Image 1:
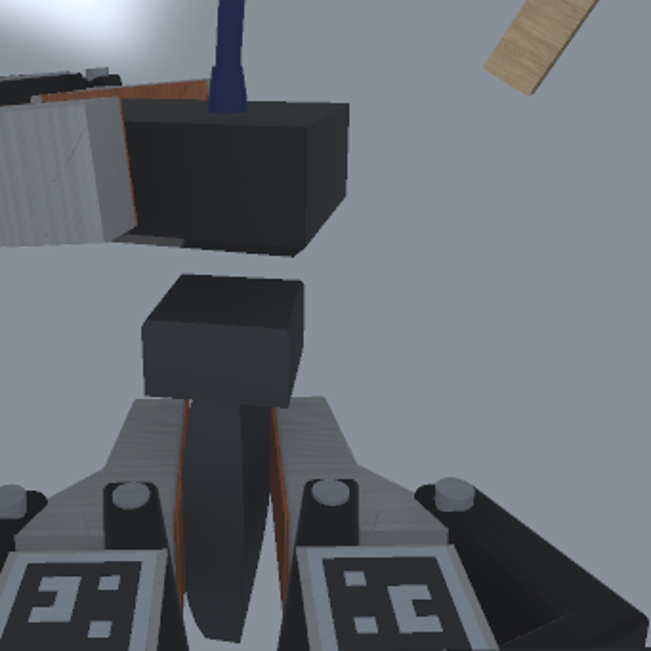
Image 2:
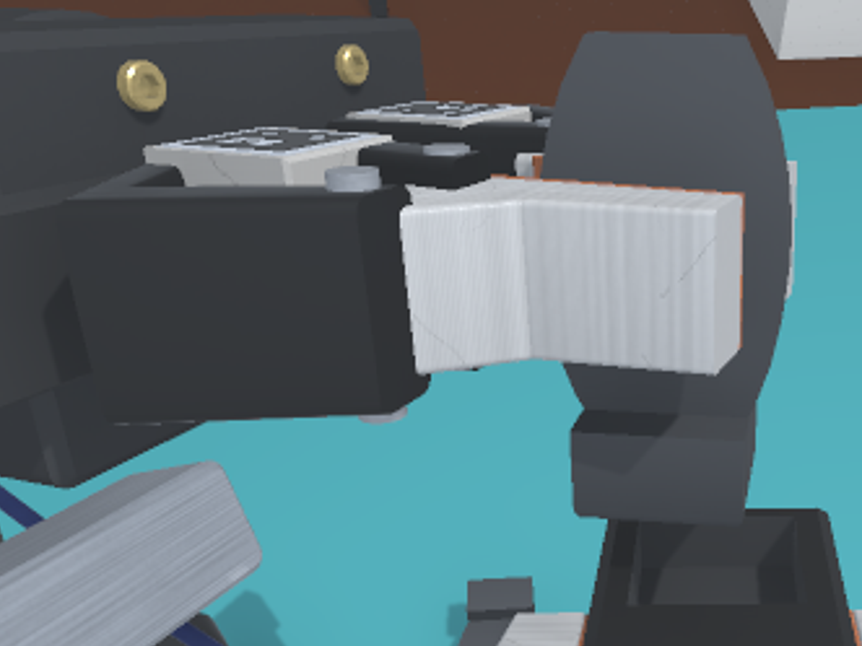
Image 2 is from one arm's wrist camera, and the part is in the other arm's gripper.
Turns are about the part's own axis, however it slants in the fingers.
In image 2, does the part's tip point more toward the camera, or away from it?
away

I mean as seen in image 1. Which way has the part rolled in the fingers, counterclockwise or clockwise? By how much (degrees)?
clockwise, 12°

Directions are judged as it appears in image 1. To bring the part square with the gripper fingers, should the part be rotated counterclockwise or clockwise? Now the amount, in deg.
counterclockwise, 12°

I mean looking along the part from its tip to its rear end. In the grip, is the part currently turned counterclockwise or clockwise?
clockwise
